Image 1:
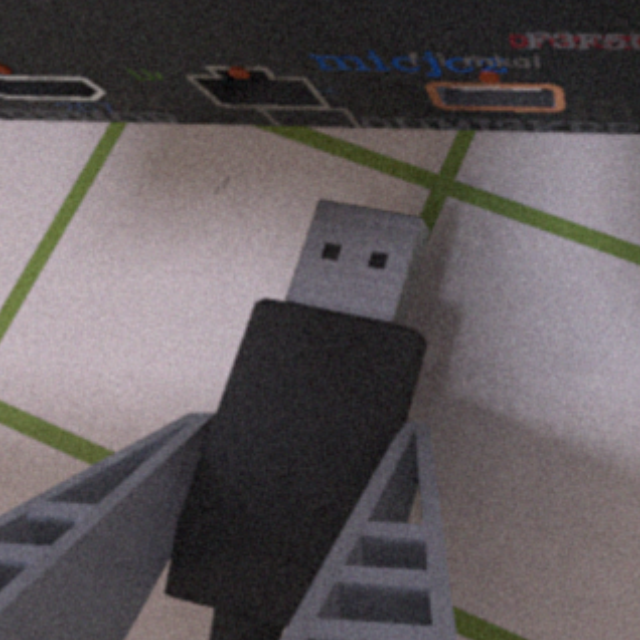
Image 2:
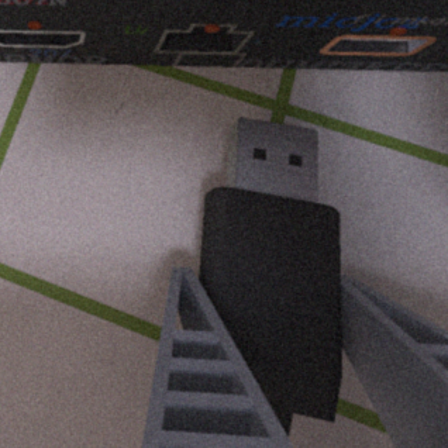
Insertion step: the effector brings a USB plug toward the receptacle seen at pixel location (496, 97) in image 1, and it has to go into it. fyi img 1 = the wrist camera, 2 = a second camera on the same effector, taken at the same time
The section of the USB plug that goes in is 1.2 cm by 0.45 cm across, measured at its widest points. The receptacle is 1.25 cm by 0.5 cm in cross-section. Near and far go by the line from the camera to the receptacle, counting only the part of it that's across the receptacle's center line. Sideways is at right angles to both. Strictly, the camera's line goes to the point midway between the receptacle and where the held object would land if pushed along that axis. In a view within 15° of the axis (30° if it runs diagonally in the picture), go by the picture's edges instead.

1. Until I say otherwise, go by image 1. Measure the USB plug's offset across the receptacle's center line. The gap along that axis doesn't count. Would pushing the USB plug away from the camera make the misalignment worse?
Yes

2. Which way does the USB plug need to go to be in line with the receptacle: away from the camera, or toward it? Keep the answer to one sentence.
It needs to go toward the camera.

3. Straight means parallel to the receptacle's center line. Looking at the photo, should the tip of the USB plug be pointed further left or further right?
It should be pointed further left.

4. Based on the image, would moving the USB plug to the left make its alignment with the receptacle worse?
Yes

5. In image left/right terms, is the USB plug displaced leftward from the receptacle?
Yes

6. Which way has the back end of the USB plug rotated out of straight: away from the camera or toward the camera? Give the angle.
Toward the camera, 2°
